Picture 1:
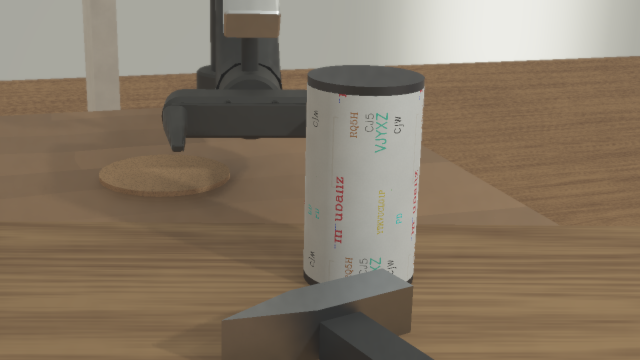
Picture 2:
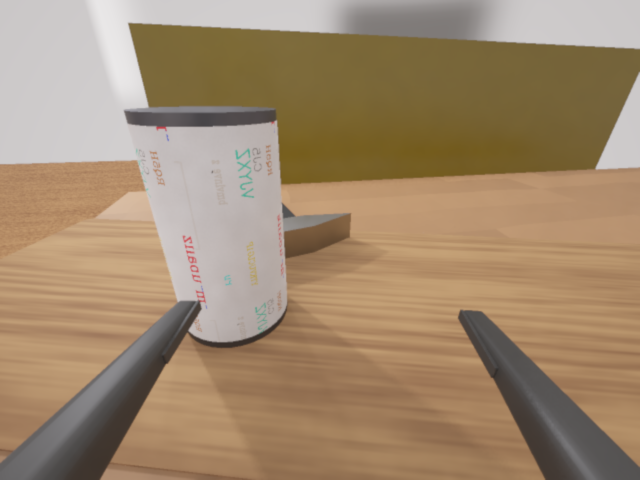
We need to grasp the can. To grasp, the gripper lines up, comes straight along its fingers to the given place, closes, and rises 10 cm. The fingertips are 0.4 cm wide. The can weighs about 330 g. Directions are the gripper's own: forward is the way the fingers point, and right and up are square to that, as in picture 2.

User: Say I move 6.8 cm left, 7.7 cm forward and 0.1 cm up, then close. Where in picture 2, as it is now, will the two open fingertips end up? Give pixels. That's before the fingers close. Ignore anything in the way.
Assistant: [145, 215] and [293, 219]

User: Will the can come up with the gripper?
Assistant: Yes.
